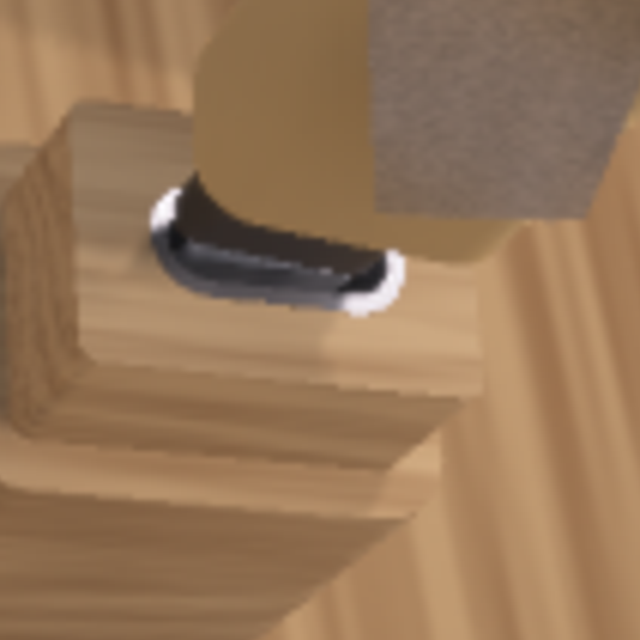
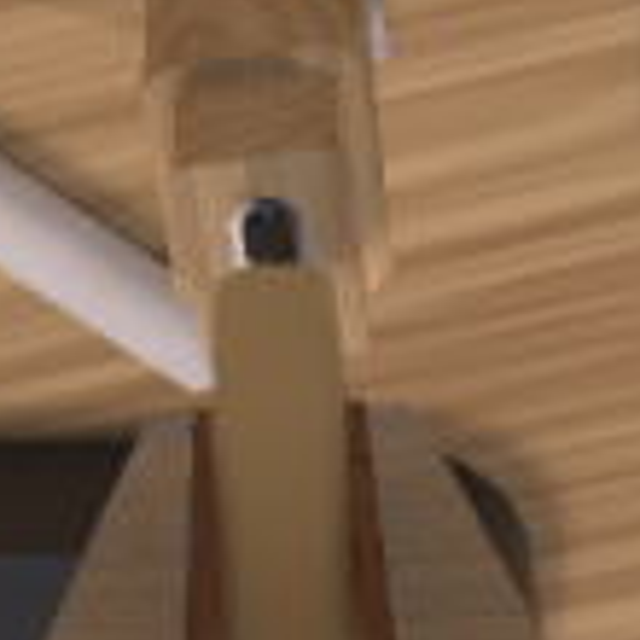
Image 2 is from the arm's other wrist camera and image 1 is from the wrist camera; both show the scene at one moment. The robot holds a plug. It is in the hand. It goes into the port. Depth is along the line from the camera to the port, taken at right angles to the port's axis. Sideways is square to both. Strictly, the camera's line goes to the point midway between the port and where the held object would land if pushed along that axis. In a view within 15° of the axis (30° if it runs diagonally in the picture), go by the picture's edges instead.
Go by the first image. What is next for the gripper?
Roll the plug 5° counterclockwise, as seen from its back end. Move the plug 0.6 mm right. Then slide it straight in.
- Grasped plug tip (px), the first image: [272, 233]
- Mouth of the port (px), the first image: [279, 249]
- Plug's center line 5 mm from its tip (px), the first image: [325, 176]
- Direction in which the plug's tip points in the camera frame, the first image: [-0.38, 0.39, 0.84]
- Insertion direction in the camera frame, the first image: [-0.38, 0.39, 0.84]
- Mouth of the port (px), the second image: [272, 262]
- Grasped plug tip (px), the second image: [273, 264]
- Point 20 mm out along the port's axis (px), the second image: [281, 490]
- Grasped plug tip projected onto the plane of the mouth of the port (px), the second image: [273, 253]
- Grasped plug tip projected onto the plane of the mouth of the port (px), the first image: [261, 244]
